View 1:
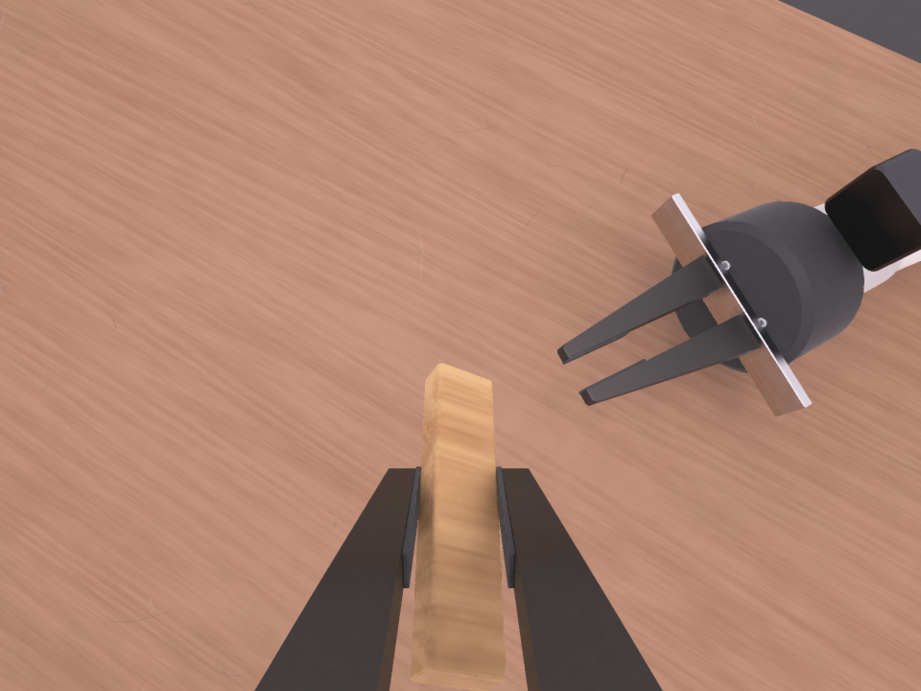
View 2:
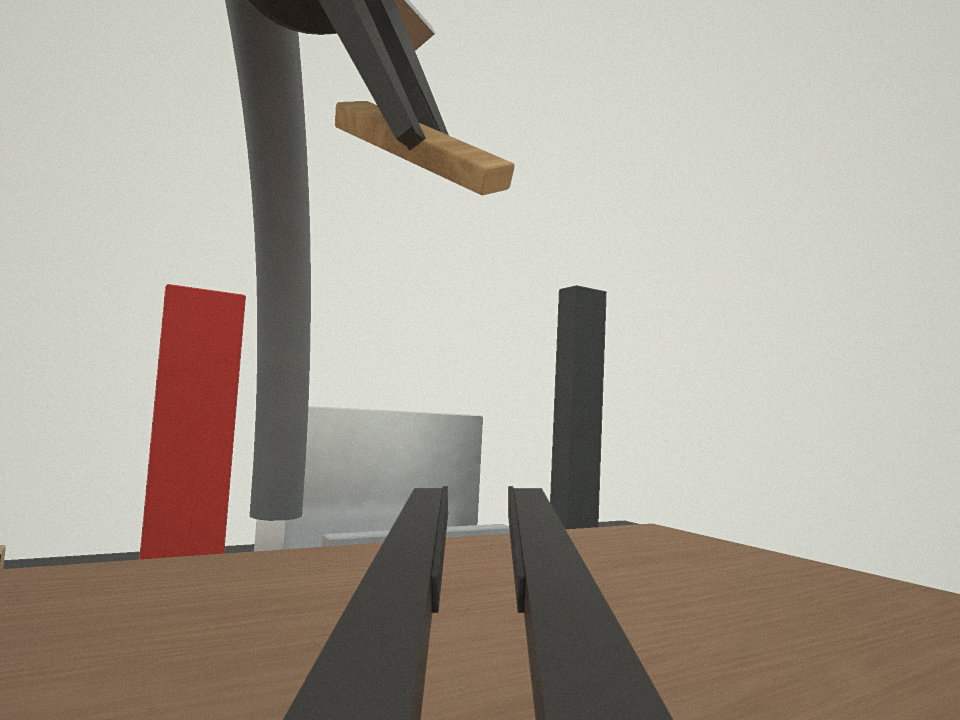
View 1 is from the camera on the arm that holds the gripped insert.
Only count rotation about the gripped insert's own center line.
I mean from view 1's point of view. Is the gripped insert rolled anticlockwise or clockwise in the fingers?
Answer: clockwise

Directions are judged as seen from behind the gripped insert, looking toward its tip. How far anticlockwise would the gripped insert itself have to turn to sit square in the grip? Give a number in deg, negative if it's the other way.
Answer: 29

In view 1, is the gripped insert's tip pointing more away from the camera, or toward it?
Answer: away

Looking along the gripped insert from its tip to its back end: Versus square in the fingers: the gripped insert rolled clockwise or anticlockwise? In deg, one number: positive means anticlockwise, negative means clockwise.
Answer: 29
